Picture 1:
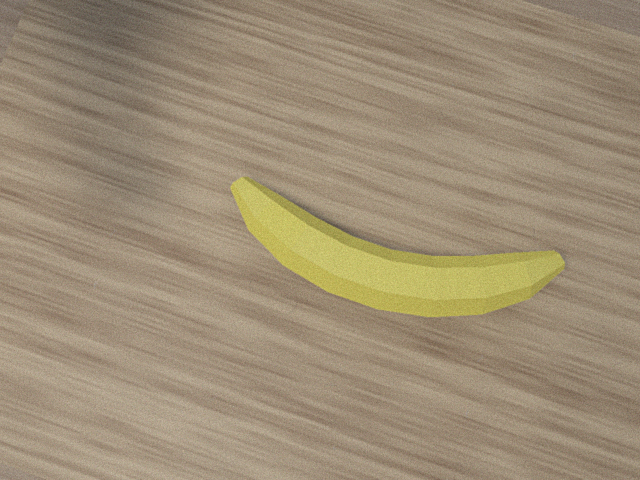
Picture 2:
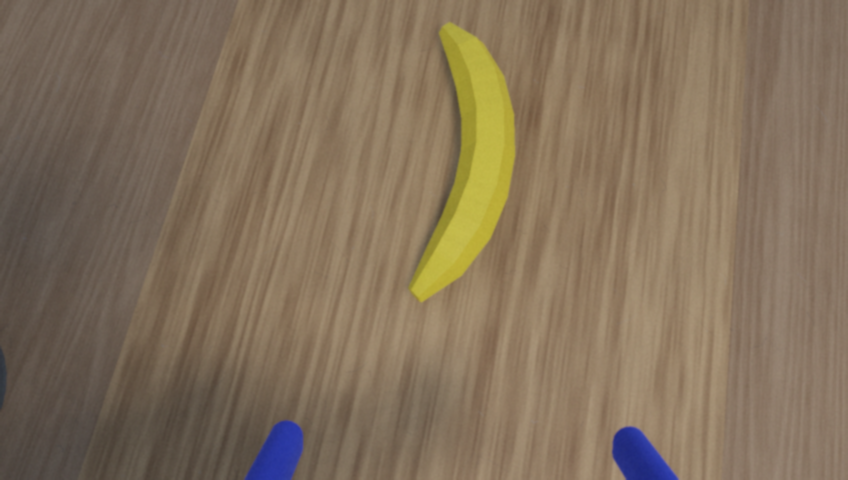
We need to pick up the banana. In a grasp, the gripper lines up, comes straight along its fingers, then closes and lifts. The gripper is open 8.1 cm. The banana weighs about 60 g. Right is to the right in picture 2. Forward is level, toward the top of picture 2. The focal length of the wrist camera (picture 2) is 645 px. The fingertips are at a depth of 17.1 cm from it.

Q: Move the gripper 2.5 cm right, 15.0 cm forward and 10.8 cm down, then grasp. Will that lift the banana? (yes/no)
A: no
